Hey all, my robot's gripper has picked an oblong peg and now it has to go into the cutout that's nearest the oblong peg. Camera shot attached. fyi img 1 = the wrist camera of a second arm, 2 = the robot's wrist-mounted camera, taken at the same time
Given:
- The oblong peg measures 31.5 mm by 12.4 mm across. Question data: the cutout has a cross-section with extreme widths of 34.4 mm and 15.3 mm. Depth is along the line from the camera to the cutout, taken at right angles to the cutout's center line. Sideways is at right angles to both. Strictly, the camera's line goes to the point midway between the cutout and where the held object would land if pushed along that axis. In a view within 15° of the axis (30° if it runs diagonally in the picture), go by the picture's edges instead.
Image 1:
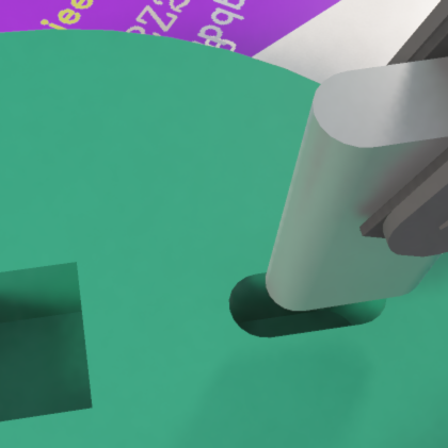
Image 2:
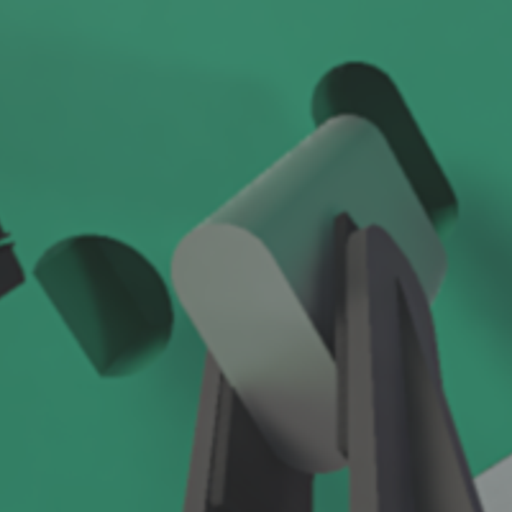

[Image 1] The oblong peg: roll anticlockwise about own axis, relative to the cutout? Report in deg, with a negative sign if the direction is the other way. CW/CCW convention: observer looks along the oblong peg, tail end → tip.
0

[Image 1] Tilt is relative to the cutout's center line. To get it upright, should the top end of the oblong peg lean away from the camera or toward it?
away

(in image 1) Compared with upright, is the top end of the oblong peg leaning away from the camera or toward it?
toward

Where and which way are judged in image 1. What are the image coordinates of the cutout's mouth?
[307, 298]

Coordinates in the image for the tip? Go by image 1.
[343, 275]

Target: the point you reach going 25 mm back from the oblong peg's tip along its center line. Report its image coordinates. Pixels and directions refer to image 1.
[374, 213]

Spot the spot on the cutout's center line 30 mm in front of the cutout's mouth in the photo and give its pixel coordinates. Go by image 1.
[337, 225]

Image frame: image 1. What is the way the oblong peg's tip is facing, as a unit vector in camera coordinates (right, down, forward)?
[0.03, 0.45, 0.89]

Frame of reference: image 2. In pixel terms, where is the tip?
[379, 208]

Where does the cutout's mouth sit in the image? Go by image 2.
[384, 159]

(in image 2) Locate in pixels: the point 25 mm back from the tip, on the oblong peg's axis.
[338, 261]

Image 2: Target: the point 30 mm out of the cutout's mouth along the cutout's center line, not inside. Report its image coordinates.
[351, 211]

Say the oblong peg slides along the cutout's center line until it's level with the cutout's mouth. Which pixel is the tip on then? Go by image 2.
[391, 188]

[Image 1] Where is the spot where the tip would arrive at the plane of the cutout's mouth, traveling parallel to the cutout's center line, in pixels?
[330, 301]
